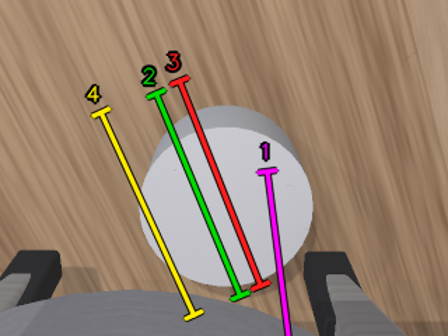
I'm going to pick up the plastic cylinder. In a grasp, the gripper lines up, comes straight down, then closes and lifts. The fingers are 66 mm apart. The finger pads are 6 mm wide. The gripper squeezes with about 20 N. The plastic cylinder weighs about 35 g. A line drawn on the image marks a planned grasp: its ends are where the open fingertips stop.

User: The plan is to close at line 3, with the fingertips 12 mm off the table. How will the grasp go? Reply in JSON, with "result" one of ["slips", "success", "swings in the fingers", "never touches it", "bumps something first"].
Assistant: {"result": "success"}
